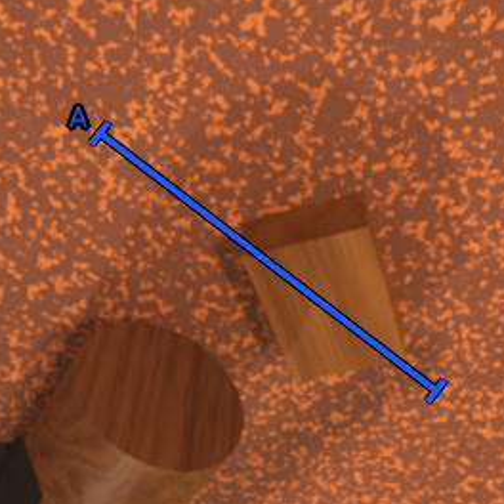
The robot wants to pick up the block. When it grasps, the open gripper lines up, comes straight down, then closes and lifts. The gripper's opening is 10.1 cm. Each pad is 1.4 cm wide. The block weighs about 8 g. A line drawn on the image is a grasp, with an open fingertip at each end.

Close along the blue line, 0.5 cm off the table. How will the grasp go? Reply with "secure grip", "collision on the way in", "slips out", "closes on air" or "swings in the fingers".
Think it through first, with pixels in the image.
Open fingertips: (99, 133) and (436, 390)
Way in: clear.
The fingers overlap it by 0.8 cm from their tips.
Width at the pads: 4.5 cm
Once gripped, the pads press on it head-on.
Weight: about 8 g
Center of mass: (328, 292), 0.4 cm horizontally from the middle of where it's gripped
The pads can hold that.
Answer: secure grip
